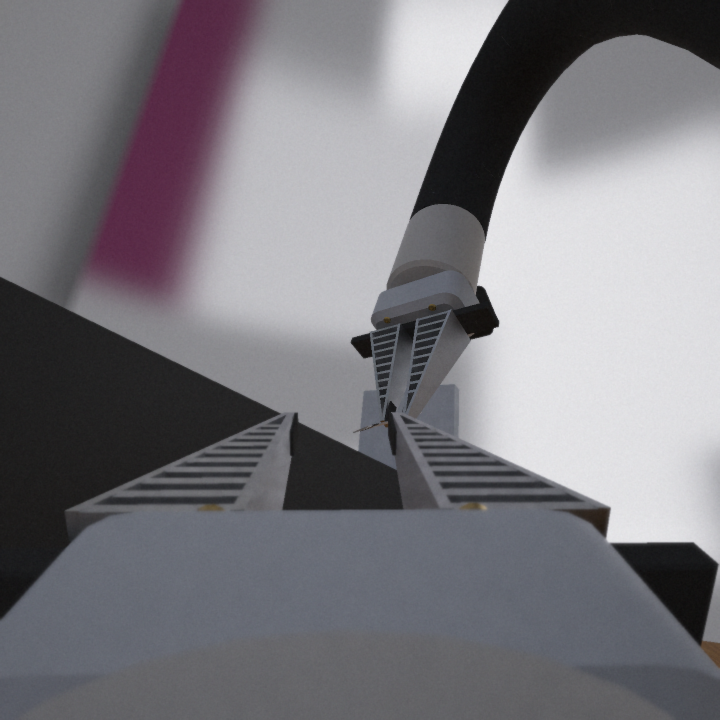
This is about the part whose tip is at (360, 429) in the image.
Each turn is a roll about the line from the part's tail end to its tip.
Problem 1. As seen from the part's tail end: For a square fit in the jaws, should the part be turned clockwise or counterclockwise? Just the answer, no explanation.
counterclockwise
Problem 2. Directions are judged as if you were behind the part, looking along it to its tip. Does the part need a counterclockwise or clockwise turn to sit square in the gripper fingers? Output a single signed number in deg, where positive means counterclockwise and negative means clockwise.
12
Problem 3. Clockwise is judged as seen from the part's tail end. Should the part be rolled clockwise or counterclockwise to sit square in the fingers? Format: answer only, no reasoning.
counterclockwise
